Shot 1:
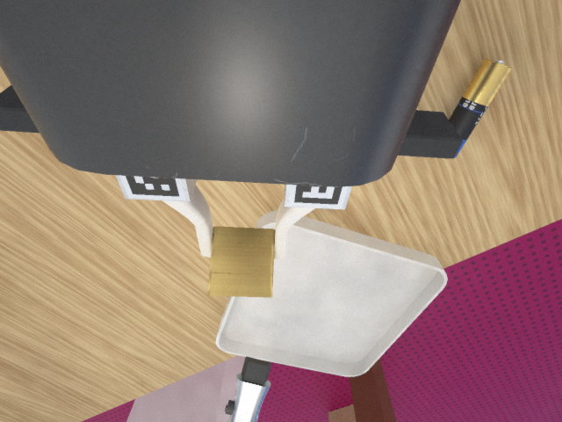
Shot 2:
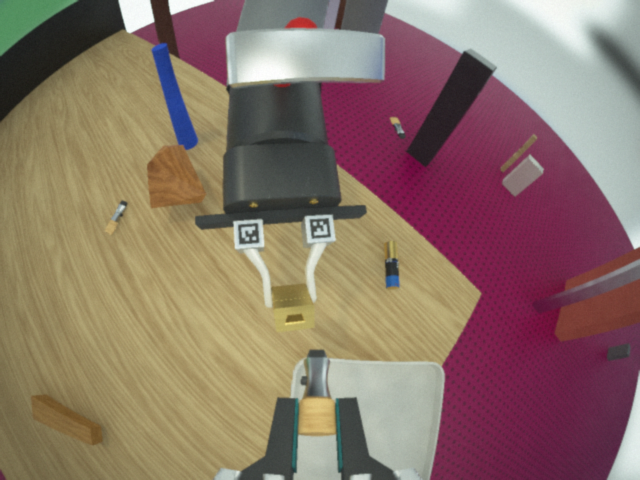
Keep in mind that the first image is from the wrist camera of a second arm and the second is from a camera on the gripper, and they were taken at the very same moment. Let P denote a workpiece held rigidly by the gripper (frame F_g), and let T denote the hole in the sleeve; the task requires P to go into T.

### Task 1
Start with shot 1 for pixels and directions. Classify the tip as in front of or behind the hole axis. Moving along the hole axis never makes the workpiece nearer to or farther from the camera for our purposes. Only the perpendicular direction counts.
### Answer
Behind
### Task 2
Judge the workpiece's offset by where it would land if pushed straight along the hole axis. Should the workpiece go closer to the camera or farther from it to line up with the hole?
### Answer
Closer
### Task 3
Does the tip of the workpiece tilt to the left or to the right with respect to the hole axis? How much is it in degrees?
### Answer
12 deg right
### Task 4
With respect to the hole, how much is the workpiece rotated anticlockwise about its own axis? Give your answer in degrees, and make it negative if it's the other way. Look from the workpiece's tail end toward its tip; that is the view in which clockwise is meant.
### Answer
0
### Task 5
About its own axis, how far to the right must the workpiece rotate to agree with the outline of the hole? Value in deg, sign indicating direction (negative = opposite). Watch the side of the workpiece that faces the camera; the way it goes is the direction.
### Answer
0
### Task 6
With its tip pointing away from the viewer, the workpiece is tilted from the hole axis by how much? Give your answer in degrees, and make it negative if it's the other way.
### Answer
-5
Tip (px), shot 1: [258, 361]
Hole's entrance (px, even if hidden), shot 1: [241, 296]
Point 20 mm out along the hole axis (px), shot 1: [238, 354]
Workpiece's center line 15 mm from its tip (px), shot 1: [247, 403]
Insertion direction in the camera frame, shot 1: [0.03, -0.98, 0.21]
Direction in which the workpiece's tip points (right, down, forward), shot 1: [0.25, -0.96, 0.15]
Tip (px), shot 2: [316, 352]
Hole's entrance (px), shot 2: [294, 318]
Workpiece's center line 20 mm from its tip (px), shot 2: [316, 385]
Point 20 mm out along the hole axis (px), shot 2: [300, 342]
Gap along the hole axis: 23.3 mm
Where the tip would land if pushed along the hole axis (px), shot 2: [307, 324]
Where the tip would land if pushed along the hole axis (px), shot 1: [261, 296]
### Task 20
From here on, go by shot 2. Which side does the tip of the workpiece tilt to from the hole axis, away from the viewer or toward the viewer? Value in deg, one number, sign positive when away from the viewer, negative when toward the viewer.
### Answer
-2
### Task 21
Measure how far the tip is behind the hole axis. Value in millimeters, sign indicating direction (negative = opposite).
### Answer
6.4
